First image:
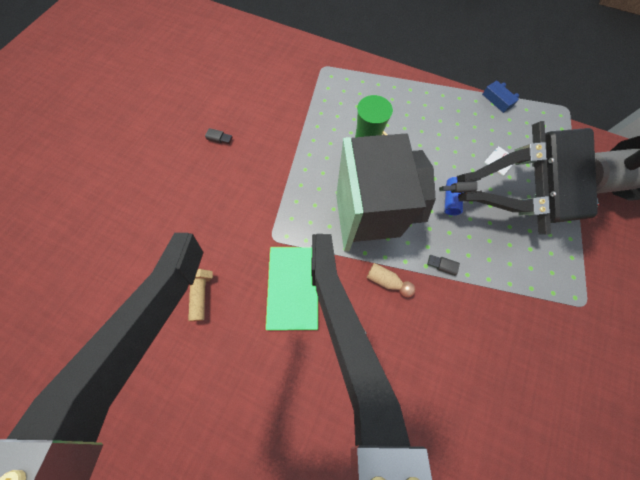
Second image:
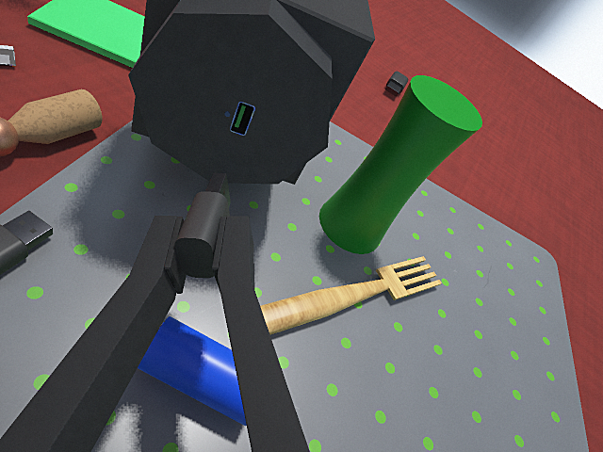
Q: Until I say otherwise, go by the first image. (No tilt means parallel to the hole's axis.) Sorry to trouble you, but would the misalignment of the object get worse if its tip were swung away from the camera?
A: Yes

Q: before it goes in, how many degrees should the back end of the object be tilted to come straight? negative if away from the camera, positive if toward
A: -7°

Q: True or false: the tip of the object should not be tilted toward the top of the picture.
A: True

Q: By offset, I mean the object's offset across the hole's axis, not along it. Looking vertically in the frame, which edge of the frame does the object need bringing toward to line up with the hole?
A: The top edge

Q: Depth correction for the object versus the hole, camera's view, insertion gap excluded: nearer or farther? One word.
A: nearer

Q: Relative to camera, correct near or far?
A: Near
